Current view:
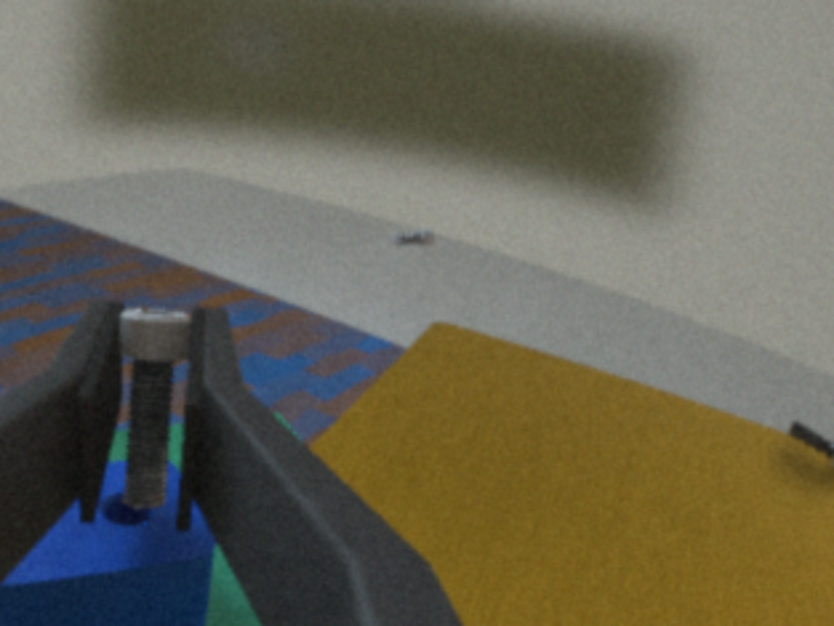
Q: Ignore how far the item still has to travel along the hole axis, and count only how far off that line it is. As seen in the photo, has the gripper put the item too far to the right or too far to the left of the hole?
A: It has put it too far to the right.
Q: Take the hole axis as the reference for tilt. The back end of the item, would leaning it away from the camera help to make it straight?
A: No
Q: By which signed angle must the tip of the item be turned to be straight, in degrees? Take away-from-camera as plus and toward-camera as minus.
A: +16°
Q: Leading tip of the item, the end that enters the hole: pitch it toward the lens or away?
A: Away
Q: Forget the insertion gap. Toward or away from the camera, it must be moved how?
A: Away from the camera
